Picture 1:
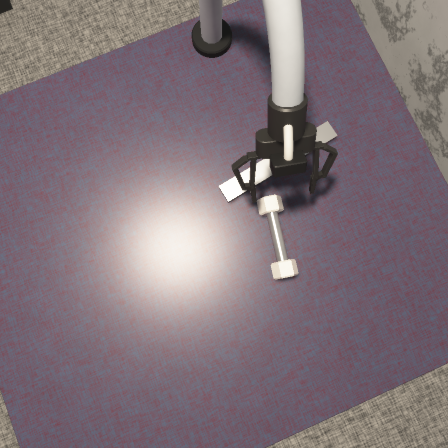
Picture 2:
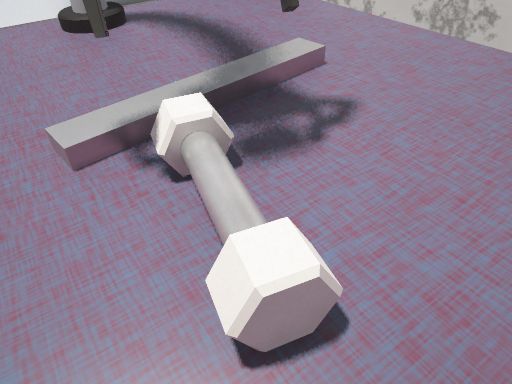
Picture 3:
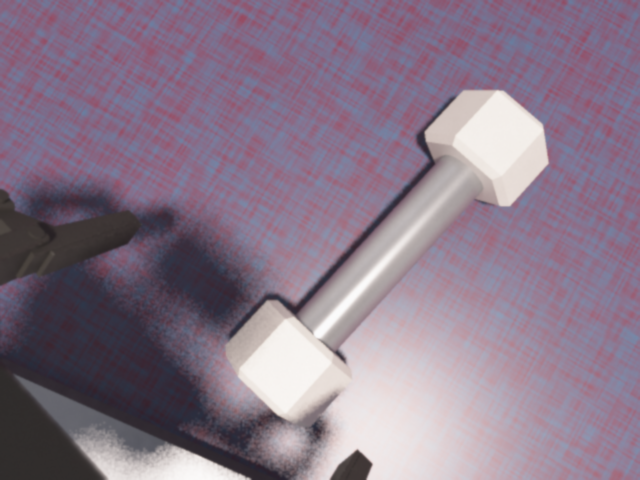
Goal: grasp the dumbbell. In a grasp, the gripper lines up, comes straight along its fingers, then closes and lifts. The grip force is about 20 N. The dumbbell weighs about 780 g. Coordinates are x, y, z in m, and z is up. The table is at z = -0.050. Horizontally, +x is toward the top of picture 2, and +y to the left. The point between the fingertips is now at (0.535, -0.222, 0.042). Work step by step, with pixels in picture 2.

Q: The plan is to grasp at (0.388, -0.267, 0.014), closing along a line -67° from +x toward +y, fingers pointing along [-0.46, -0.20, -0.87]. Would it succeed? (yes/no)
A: Open fingertips: (141, 307) and (432, 200)
Their height above the table: 0.064 m
Way in: clear.
Between the pads: nothing. They close 0.054 m to the side of it.
Answer: no
